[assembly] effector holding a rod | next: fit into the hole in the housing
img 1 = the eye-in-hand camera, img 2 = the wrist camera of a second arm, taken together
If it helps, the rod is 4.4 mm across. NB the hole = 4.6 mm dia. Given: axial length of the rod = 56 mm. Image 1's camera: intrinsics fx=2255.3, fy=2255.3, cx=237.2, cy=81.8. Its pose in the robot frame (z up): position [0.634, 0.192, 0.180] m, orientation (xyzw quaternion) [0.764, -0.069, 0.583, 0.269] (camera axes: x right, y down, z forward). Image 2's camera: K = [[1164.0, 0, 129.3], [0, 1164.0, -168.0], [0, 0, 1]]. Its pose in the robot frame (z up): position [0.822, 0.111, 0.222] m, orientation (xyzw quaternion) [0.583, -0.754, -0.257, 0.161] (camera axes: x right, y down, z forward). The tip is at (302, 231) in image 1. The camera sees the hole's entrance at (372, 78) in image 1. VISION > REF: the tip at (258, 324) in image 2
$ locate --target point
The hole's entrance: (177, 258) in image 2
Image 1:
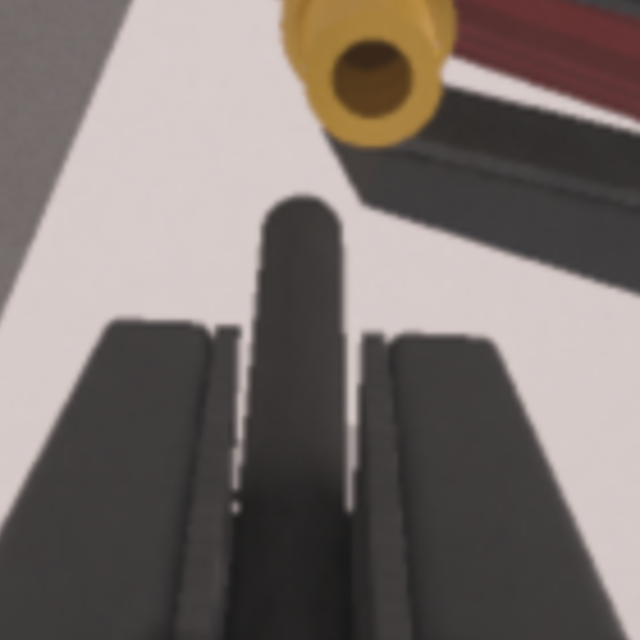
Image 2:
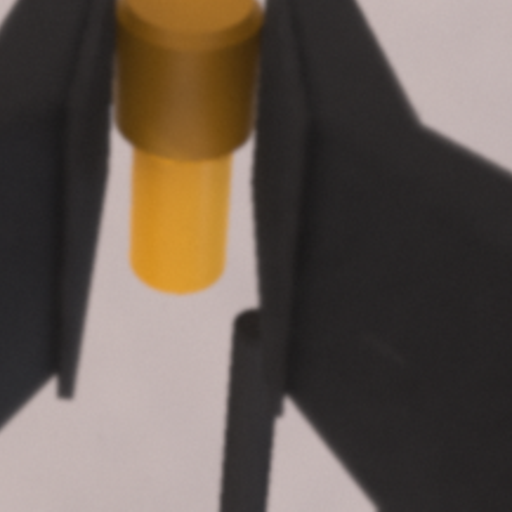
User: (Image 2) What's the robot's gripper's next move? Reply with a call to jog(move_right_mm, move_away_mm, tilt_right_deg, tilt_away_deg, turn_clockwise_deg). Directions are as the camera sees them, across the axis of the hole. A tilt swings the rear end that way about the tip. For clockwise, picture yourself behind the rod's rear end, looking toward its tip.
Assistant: jog(-7.0, -2.3, 0, 0, 0)
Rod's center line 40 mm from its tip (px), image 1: (290, 568)
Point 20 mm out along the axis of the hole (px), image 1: (381, 178)
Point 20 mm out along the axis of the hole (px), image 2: (168, 437)
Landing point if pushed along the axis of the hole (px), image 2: (265, 246)
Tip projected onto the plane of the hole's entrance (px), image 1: (303, 187)
